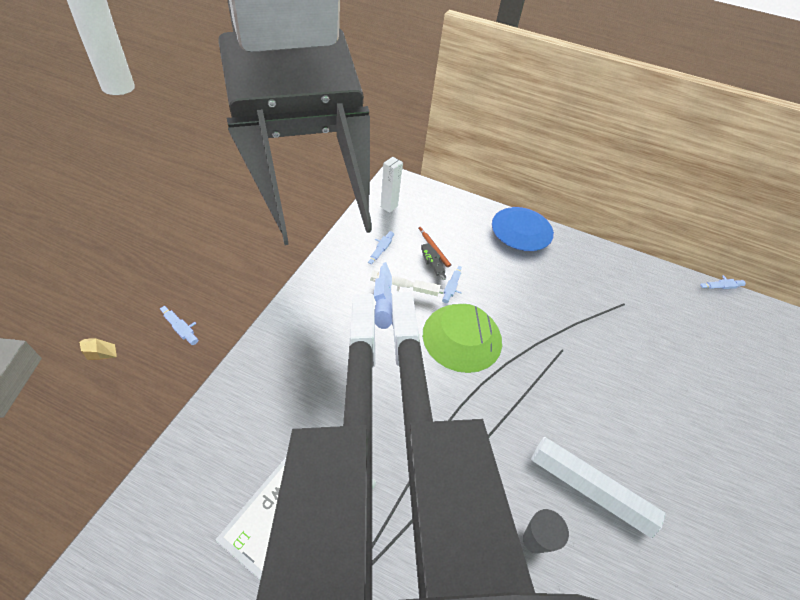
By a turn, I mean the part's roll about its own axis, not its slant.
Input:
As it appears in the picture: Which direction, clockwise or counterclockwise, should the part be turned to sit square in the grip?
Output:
Clockwise
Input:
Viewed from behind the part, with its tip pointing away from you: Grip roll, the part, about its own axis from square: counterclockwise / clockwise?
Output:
Counterclockwise
